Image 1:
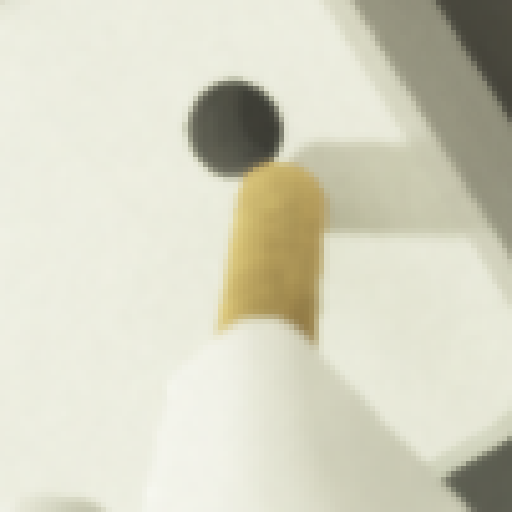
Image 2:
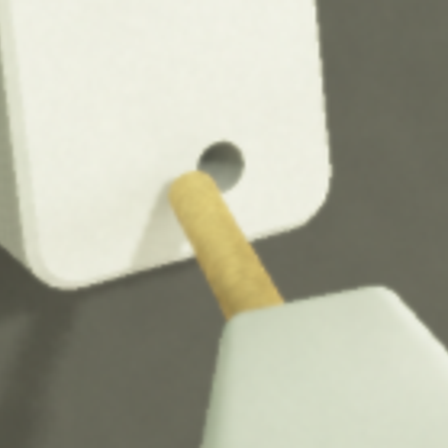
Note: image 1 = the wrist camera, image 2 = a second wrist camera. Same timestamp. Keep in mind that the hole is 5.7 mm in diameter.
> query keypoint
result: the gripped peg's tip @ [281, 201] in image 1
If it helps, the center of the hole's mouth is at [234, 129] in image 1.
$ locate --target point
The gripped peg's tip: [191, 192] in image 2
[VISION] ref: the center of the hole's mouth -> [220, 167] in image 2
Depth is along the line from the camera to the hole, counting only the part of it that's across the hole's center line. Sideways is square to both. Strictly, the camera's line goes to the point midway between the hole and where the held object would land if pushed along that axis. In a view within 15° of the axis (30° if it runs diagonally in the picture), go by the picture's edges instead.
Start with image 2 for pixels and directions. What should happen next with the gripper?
Tilt the gripped peg's rear end 12 degrees up in the image and 11 degrees farther from the camera, pivoting on its tip. Shift the gripped peg 3.8 mm up in the image and 3.1 mm farther from the camera. Then slide it straight in.

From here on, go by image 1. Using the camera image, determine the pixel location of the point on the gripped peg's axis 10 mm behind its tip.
[274, 265]

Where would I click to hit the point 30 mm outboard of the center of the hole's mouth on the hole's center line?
[90, 192]

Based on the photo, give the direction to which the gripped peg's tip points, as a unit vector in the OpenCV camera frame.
[0.09, -0.16, 0.98]

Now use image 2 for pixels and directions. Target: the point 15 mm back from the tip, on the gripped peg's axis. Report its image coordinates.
[222, 250]

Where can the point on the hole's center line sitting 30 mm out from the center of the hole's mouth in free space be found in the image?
[374, 258]

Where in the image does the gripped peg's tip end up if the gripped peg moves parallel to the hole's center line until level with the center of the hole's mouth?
[180, 185]

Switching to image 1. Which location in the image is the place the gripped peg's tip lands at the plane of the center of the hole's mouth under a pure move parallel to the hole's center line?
[291, 196]

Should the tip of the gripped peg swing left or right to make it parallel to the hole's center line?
Right
